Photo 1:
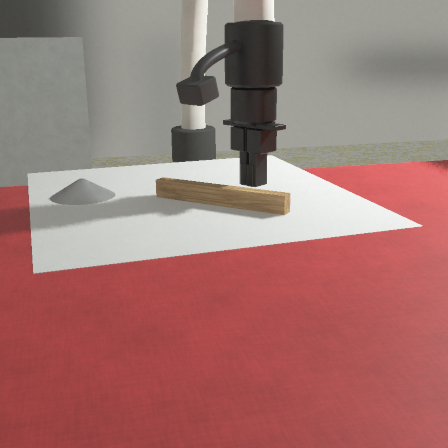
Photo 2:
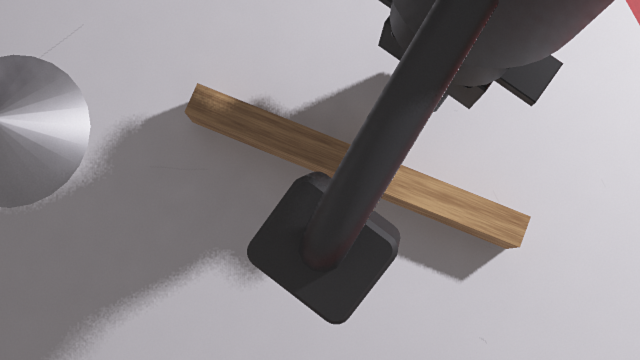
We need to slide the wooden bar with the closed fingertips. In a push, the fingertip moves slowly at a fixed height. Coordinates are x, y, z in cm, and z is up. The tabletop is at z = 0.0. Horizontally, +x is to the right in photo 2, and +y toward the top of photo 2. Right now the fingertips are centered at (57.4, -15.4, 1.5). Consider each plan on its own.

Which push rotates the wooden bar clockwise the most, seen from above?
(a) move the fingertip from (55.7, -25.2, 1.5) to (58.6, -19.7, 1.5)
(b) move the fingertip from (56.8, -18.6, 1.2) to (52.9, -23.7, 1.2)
(b)

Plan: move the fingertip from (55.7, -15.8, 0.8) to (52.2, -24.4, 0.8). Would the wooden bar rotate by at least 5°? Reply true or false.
true

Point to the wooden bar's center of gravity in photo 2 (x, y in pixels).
(354, 167)

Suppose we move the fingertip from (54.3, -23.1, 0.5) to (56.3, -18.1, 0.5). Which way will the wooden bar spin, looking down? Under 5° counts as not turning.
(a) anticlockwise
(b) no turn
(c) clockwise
a

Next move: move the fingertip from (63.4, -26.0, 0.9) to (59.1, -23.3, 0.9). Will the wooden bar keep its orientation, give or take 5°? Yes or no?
Yes

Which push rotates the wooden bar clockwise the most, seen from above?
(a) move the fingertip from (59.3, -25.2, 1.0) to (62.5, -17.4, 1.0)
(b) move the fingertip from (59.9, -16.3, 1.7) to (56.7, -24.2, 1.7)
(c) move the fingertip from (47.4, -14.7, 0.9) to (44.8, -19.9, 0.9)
(b)
